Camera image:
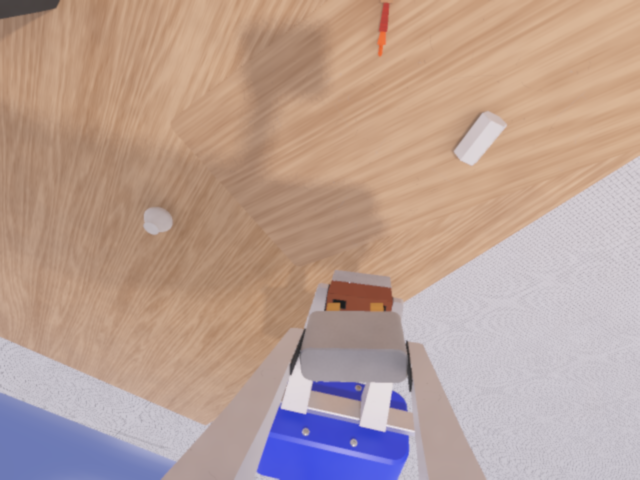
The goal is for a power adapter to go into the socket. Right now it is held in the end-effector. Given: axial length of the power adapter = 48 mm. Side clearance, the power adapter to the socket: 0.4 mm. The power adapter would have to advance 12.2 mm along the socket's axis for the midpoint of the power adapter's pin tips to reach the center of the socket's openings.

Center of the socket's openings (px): [358, 306]
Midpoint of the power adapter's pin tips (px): [355, 305]
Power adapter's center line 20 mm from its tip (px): [354, 327]
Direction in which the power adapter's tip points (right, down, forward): [0.11, -0.35, 0.93]
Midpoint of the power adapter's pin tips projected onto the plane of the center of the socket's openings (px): [356, 296]
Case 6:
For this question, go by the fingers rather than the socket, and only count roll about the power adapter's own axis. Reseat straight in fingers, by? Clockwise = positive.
+5°
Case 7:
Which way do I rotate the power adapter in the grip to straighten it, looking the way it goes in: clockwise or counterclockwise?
clockwise
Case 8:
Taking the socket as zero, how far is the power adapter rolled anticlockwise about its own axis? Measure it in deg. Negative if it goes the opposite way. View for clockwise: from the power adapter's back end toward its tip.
7
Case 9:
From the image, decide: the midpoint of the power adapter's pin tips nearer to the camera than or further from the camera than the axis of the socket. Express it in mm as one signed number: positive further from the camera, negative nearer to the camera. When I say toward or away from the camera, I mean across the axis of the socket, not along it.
-6.2
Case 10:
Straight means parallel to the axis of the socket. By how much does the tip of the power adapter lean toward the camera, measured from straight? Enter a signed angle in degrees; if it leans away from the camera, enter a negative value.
5°
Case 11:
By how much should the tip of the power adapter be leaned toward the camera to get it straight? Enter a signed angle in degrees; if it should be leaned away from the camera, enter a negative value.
-5°
